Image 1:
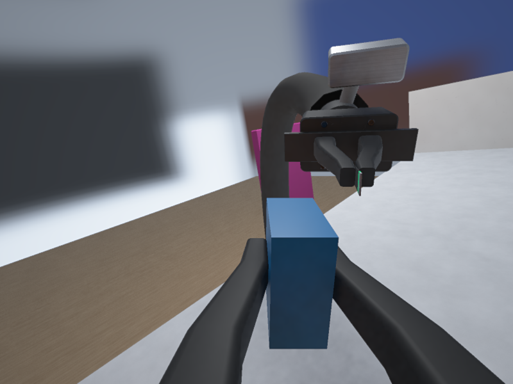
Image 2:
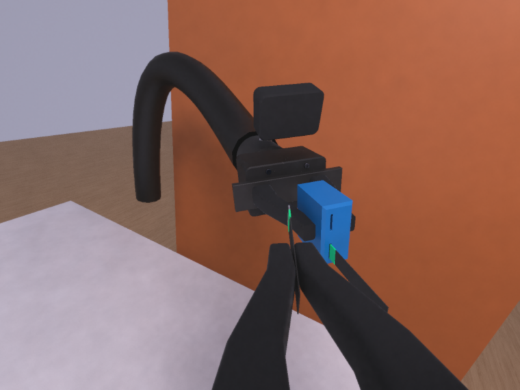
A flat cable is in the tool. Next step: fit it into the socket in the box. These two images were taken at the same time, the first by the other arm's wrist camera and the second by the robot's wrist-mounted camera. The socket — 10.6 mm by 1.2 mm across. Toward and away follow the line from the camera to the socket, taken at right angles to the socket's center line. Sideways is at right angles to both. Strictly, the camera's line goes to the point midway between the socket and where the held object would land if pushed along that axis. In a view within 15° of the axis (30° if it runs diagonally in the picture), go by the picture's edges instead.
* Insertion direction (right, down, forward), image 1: [0.00, 0.29, -0.96]
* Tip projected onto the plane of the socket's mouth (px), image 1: (365, 188)
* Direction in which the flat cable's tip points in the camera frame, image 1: [-0.29, 0.18, -0.94]
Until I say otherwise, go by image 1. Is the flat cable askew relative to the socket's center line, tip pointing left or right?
Left
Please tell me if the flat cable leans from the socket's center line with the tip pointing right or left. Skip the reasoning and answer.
Left
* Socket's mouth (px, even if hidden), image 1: (297, 220)
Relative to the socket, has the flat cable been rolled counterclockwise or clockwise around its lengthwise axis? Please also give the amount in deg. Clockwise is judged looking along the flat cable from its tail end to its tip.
Clockwise, 2°
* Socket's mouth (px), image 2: (331, 222)
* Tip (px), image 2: (288, 213)
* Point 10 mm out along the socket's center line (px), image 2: (341, 231)
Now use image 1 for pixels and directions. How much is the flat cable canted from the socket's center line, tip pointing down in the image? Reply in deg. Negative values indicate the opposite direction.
-6
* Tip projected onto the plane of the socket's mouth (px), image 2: (284, 209)
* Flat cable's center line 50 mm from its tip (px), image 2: (298, 297)
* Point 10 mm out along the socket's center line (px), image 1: (294, 211)
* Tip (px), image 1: (360, 184)
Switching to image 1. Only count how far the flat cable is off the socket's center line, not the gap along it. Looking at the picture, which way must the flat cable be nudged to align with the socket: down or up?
Down
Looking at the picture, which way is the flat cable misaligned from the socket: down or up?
Up
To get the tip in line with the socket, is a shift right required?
No
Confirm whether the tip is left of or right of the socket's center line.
Right
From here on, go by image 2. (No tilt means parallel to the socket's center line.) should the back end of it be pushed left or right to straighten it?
right
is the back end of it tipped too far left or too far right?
left
